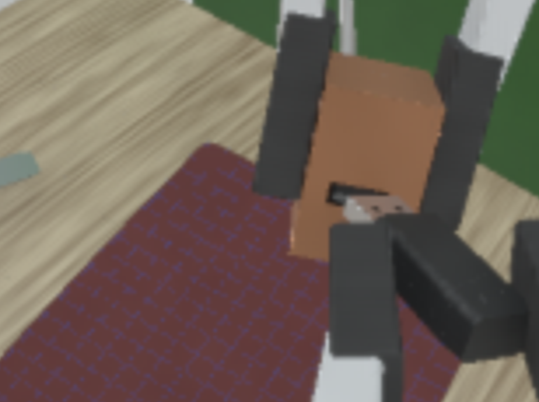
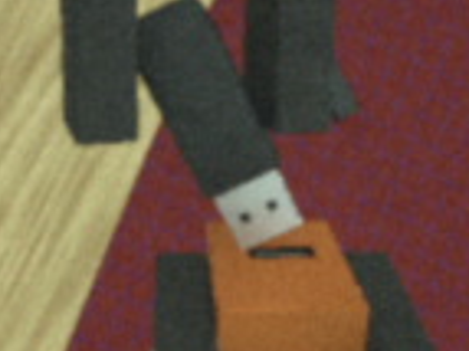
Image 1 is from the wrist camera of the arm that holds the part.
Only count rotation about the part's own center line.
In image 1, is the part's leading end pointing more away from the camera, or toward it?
Away

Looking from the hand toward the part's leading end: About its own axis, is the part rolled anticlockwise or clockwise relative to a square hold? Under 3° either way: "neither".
Clockwise

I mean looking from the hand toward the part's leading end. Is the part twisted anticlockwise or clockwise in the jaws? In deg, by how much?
16.9° clockwise
